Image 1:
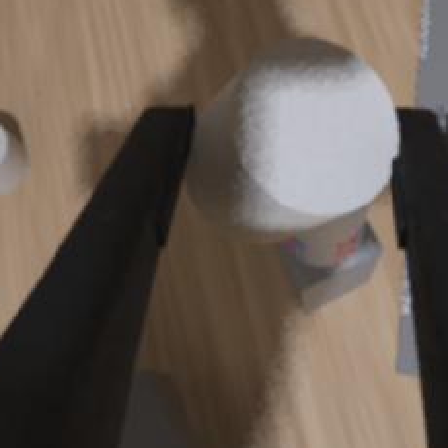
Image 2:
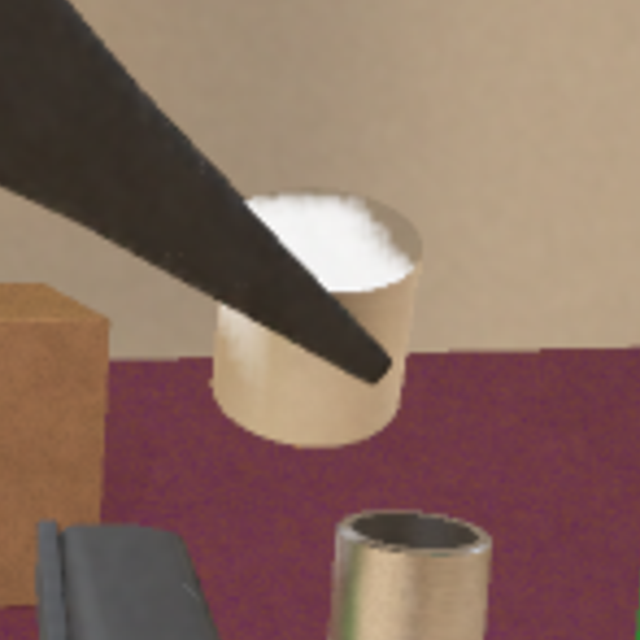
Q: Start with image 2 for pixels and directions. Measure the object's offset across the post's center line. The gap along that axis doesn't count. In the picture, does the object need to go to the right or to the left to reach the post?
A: It needs to go to the right.
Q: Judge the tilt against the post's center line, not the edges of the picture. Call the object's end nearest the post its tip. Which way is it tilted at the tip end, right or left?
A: left
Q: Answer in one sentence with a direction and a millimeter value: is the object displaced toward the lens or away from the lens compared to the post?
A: It is displaced 8.3 mm away from the lens.
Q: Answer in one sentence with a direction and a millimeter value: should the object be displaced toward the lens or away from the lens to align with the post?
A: It should be displaced 8.3 mm toward the lens.
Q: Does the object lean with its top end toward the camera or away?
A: toward
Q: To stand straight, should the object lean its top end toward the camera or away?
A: away
